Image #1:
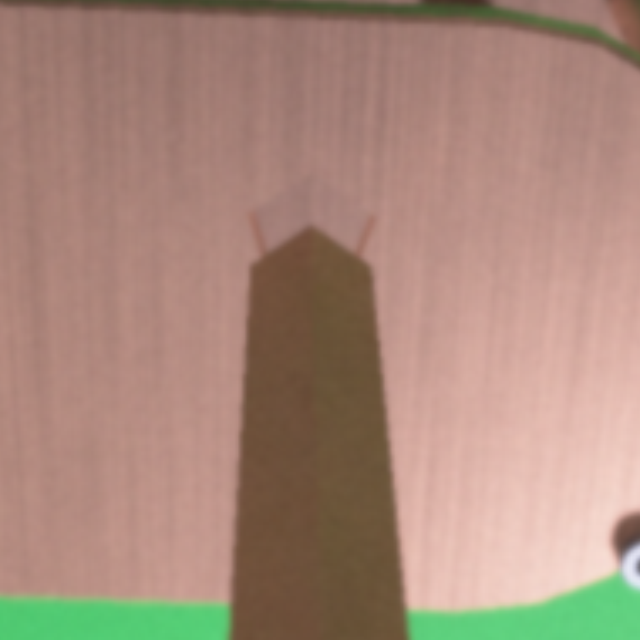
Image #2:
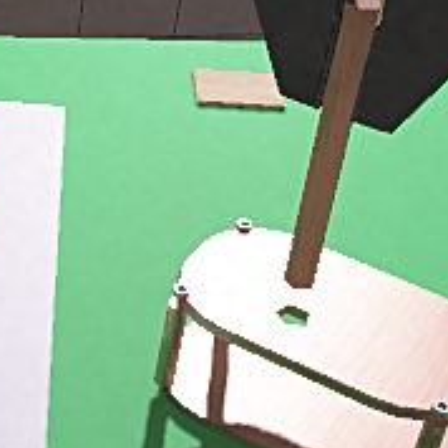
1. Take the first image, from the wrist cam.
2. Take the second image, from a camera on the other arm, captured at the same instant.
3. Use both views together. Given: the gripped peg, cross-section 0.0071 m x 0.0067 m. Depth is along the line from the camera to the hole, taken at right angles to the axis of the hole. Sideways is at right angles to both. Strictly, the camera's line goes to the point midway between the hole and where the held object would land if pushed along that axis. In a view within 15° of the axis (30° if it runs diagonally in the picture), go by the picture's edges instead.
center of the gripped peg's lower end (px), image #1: (310, 282)
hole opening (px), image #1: (311, 235)
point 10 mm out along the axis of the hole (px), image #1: (308, 299)
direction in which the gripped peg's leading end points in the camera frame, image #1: [-0.04, -0.47, 0.88]
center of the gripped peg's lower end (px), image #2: (299, 282)
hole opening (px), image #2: (293, 315)
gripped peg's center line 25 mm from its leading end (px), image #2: (321, 190)
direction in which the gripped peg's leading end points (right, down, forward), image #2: [-0.01, 0.76, 0.65]
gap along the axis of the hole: 11 mm
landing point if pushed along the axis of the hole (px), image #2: (289, 319)
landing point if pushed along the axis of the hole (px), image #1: (313, 213)
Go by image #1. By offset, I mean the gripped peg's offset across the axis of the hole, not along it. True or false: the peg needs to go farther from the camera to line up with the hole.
True
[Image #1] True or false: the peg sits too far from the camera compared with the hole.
False
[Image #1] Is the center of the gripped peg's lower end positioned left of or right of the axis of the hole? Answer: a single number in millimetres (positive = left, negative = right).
0
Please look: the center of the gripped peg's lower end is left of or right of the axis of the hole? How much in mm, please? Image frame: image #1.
0 mm
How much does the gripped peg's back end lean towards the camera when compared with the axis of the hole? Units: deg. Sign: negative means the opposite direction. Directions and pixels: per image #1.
0
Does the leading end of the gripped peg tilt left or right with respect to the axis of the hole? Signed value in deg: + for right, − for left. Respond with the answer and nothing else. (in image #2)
+1
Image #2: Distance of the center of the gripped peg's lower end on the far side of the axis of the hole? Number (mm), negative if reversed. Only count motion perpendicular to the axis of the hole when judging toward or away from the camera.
-1
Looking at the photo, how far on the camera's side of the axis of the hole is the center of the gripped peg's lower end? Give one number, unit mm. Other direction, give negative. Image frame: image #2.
+1
